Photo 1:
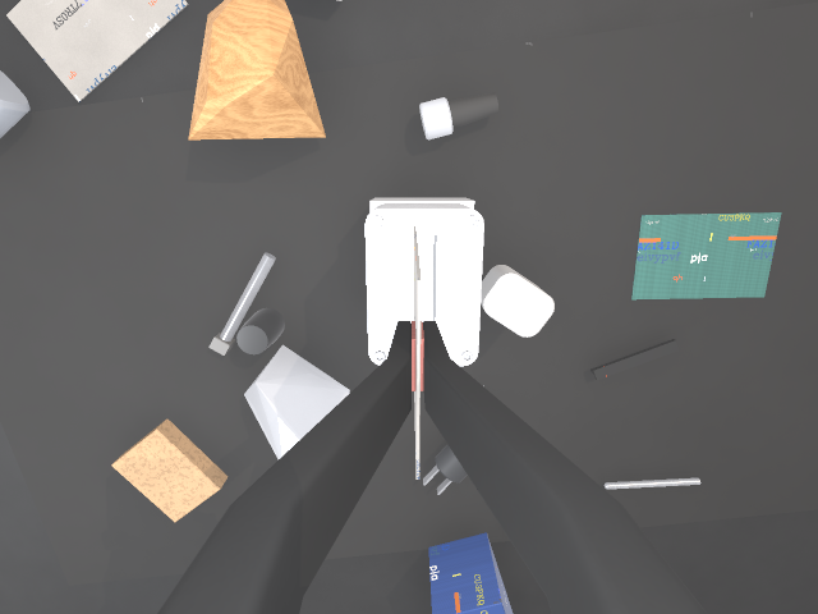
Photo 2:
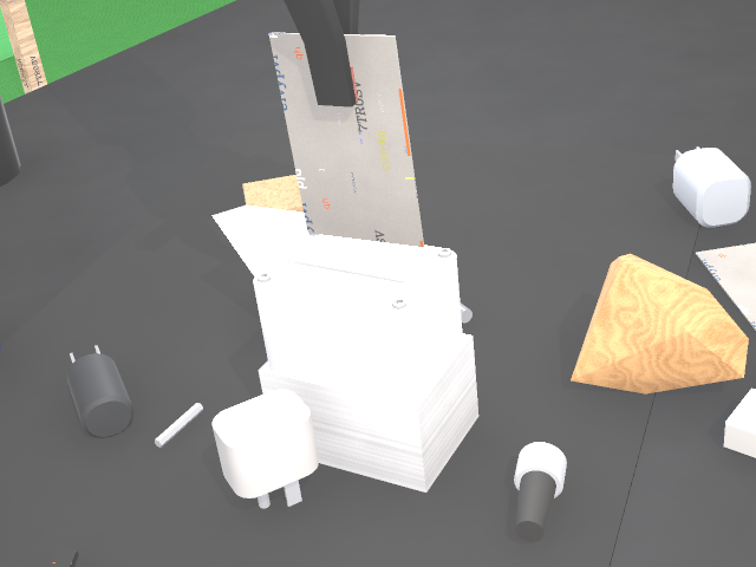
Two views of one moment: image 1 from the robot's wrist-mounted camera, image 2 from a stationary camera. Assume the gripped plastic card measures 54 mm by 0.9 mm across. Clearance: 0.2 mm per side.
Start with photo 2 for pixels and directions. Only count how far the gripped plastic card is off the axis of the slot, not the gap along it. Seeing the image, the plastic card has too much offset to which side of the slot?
The right
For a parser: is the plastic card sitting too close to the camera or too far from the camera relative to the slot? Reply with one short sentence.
It is too far from the camera.
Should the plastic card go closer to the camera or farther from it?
Closer
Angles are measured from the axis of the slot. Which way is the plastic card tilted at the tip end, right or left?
Right
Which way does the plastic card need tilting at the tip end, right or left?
Left
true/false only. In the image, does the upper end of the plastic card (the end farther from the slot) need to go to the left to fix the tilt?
false
